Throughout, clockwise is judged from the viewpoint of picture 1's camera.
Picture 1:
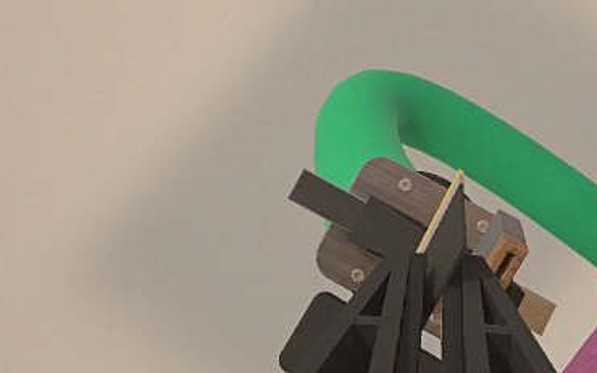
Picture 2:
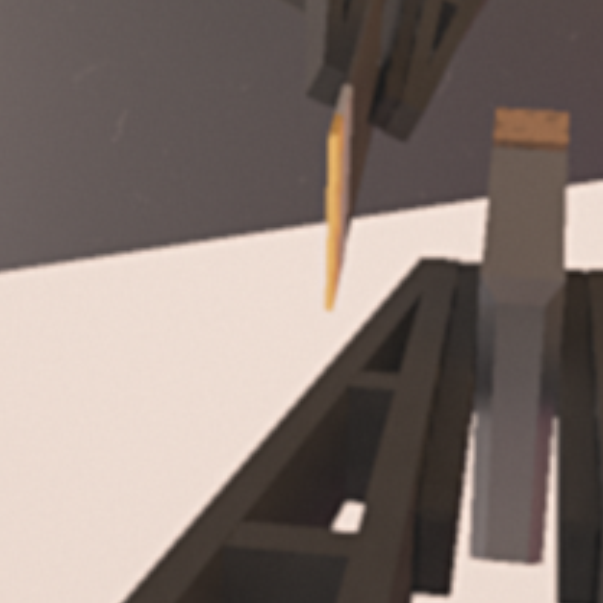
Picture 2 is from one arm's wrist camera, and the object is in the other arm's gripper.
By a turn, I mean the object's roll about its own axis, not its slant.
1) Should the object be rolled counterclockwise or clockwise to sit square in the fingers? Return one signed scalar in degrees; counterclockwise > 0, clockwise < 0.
23.5

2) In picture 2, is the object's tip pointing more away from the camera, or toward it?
Toward

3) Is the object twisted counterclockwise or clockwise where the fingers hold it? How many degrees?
Clockwise, 23.5°
